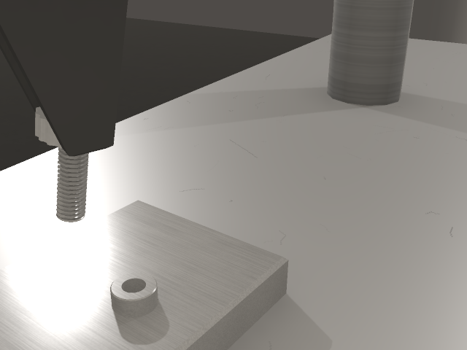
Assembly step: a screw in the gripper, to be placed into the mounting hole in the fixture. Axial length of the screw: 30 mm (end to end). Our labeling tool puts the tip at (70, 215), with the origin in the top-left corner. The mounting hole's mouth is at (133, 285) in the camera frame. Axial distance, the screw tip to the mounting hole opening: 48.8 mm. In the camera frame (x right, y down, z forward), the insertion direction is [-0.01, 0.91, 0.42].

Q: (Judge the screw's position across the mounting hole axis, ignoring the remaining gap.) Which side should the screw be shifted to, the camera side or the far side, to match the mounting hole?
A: The far side, 30.7 mm.
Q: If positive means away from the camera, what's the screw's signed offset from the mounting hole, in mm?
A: -30.7 mm
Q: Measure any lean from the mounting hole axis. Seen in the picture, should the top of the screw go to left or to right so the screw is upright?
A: left
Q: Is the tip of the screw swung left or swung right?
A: It's swung left.
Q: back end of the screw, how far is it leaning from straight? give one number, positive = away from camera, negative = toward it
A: -3°
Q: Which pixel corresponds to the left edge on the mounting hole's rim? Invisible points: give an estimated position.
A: (121, 287)
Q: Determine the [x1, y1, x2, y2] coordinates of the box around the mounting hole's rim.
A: [121, 278, 145, 292]
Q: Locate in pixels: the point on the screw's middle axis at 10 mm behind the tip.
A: (72, 183)
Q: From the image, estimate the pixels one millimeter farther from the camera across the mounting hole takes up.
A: 1.6
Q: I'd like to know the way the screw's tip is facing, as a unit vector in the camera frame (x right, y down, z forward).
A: [-0.17, 0.89, 0.42]
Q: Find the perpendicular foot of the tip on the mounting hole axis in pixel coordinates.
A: (124, 166)
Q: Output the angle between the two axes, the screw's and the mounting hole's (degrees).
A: 9
